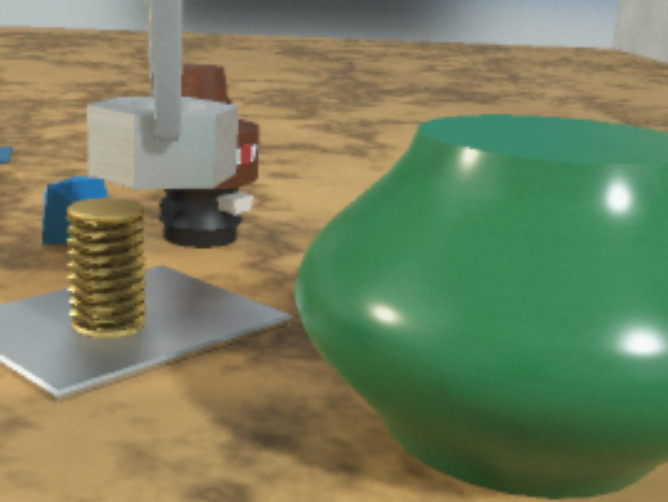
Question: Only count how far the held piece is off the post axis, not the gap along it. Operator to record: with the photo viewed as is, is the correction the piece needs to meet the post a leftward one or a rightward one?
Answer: Leftward
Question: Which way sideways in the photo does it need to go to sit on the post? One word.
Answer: left
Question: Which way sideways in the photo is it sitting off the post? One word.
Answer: right
